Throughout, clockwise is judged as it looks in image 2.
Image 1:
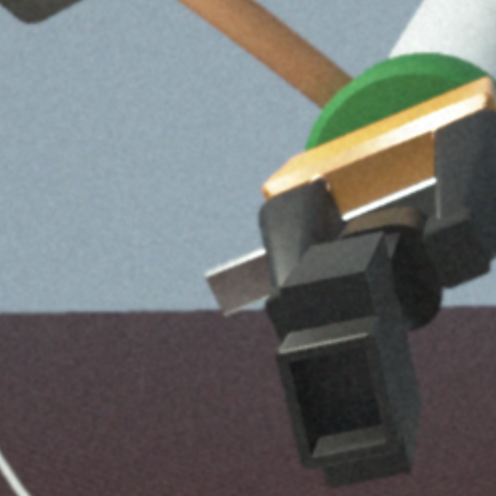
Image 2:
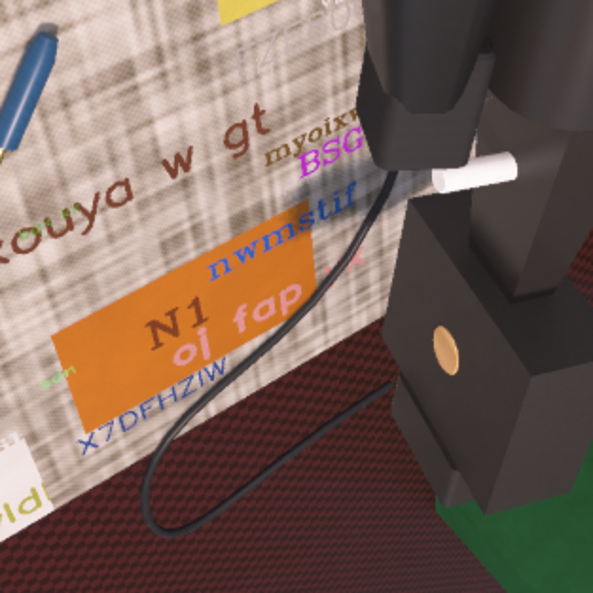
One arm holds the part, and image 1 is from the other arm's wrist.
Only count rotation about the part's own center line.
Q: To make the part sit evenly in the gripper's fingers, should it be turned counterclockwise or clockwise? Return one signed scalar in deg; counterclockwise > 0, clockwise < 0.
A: -11

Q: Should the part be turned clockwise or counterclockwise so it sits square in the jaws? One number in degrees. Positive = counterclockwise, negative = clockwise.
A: -11
